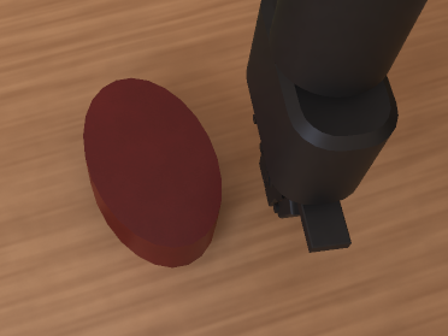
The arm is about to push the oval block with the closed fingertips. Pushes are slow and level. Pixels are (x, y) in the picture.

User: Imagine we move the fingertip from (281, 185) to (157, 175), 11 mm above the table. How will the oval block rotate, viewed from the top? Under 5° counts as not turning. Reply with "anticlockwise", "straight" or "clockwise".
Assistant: straight

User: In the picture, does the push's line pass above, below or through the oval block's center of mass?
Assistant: Through it

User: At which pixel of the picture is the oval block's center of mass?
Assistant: (151, 170)

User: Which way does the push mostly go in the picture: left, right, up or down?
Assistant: left
